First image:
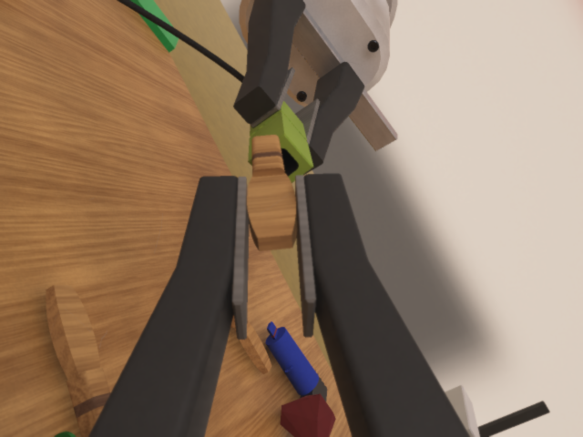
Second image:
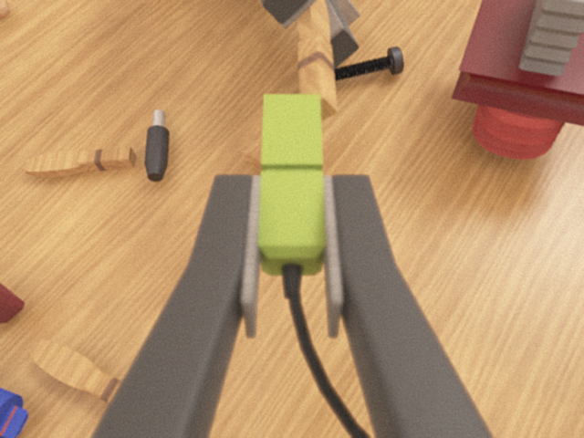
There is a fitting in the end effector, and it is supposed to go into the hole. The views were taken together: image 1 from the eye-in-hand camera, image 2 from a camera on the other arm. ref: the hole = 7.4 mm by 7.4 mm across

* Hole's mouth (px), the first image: [281, 164]
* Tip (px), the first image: [266, 147]
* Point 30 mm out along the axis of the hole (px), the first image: [286, 220]
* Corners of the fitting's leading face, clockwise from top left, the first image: [251, 136], [278, 133], [280, 159], [253, 161]
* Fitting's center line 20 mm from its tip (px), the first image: [269, 181]
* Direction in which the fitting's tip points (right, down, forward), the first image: [-0.08, -0.49, 0.87]
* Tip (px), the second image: [318, 110]
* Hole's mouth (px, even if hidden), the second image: [292, 112]
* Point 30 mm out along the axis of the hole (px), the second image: [292, 23]
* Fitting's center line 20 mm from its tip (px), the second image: [314, 48]
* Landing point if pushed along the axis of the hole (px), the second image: [318, 111]
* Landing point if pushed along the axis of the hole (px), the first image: [266, 147]

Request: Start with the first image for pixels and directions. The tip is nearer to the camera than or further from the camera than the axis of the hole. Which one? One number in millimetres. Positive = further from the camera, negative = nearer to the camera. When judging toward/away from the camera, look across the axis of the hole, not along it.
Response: -5

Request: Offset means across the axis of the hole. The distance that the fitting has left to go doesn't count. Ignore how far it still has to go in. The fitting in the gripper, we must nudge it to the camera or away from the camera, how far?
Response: Away from the camera, 5 mm.

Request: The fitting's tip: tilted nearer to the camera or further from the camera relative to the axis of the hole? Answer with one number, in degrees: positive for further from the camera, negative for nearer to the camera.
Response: -1

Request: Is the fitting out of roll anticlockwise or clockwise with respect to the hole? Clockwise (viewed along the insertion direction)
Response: Clockwise

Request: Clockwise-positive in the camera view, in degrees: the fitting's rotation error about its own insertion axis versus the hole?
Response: 35°

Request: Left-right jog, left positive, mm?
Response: -4 mm

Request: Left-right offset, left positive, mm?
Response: 4 mm

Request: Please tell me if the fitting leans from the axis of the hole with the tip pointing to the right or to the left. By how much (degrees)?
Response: 1 degree left
